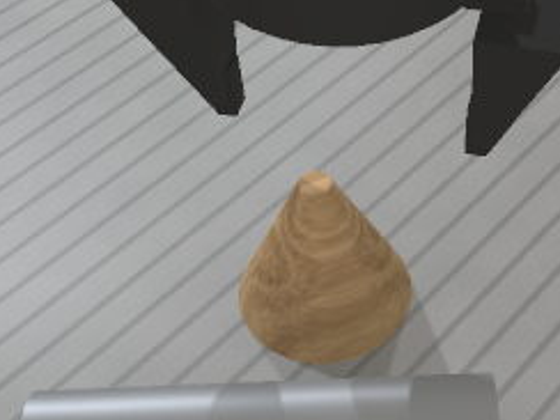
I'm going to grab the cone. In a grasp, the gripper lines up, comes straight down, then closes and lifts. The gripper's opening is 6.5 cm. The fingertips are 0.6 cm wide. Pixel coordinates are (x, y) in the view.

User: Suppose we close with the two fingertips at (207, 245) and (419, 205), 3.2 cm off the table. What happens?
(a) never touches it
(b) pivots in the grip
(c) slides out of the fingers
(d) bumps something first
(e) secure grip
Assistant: e
